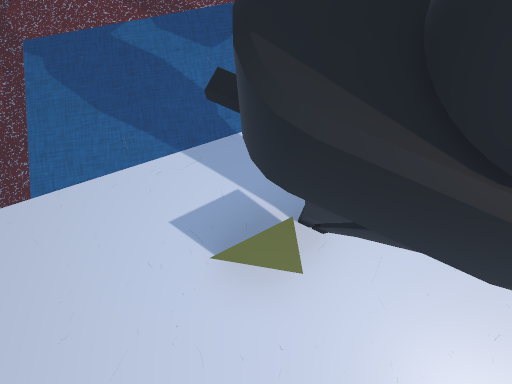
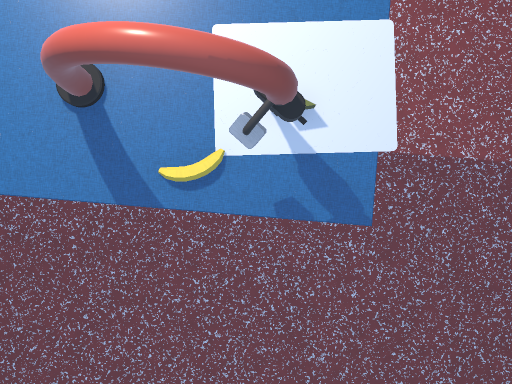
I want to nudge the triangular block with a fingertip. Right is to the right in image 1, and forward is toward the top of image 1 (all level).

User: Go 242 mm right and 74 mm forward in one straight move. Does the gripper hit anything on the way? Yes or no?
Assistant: No
